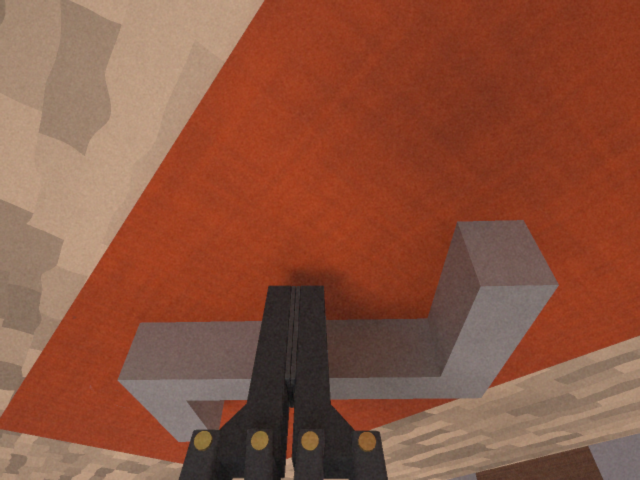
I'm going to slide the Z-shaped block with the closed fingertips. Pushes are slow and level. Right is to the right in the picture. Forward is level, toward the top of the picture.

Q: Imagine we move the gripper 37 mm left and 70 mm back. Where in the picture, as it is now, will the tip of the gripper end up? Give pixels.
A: [233, 379]

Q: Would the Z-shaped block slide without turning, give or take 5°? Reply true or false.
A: false

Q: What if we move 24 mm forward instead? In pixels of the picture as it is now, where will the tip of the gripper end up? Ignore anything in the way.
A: [294, 264]

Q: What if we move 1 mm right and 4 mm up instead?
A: [298, 313]

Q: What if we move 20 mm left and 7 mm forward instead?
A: [244, 293]

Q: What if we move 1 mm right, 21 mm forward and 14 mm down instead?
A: [299, 240]
